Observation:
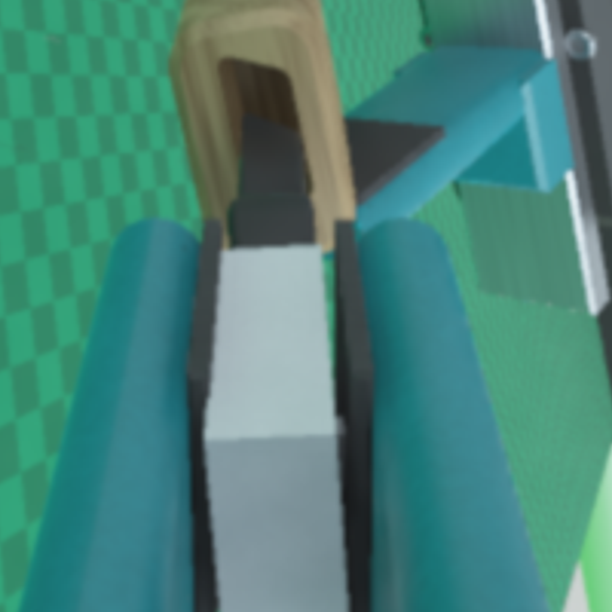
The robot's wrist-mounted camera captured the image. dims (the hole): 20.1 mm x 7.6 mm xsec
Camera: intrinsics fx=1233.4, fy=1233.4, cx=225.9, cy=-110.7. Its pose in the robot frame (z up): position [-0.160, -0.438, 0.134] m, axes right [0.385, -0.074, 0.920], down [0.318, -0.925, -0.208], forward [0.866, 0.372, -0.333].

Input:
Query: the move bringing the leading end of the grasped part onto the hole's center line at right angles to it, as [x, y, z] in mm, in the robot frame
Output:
[-2.6, 4.2, 0.4]
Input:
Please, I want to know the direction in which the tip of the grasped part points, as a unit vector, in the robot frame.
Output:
[0.79, 0.56, -0.25]
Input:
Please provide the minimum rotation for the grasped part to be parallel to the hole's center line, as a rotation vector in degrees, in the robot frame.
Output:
[-1, 0, -2]
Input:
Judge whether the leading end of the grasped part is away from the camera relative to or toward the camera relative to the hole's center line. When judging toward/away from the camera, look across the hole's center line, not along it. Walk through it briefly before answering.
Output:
Tip at (277, 190), hole at (268, 139)
Gap along the axis ≈ 2.3 mm
Pushed straight in, it lands at (277, 182)
Its miss has a component of 42.7 px away from the camera
Scale that way ≈ 8.71 px/mm
Offset = 42.7 / 8.71 = 4.9 mm
Final answer: away
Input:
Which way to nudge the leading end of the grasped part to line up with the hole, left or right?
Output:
left
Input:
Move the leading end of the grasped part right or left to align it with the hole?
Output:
left
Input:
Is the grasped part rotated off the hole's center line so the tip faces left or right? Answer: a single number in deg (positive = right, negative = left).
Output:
0
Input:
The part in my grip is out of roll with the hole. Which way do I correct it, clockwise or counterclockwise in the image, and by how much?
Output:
Counterclockwise, by 7°.
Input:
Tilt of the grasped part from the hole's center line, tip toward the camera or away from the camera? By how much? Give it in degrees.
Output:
2° toward
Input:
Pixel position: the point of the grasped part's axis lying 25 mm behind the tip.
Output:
(278, 319)
